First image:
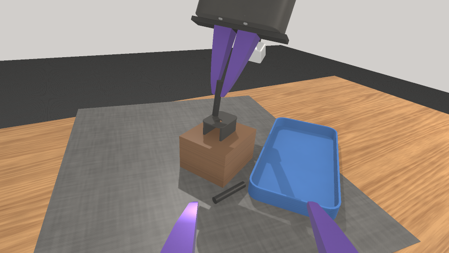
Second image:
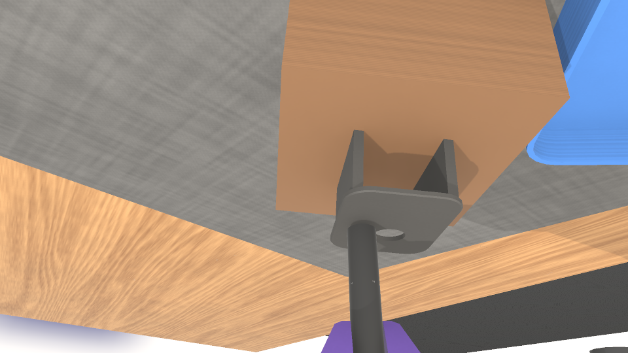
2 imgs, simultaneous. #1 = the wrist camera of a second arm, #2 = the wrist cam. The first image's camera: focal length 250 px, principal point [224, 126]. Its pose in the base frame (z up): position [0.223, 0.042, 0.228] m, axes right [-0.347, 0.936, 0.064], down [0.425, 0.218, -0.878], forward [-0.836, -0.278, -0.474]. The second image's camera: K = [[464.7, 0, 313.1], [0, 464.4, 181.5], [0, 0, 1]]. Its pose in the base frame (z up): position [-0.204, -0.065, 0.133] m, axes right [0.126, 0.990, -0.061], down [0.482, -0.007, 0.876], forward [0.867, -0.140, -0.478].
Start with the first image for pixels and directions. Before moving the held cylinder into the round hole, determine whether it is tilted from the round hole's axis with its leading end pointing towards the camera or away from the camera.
towards

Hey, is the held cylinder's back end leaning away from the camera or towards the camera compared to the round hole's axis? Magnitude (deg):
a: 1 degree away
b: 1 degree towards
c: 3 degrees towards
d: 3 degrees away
d

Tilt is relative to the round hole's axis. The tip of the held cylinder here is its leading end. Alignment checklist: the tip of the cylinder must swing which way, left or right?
right

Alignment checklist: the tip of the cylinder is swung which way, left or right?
left

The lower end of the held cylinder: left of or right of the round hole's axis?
left

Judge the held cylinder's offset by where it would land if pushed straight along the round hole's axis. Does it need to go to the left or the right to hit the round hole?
right

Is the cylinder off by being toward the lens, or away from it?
Away from the lens, 11.6 mm.

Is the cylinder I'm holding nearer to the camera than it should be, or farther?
It's farther than it should be.
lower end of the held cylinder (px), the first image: [215, 115]
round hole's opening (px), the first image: [218, 120]
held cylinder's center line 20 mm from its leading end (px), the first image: [217, 101]
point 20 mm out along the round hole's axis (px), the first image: [219, 107]
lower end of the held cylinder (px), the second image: [361, 230]
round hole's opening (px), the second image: [389, 235]
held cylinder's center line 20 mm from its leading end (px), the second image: [364, 292]
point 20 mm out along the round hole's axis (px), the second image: [390, 296]
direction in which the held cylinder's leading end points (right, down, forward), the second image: [0.01, -0.84, 0.55]
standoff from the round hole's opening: 2.2 mm
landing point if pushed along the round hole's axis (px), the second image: [361, 223]
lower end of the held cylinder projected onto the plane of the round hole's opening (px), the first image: [215, 116]
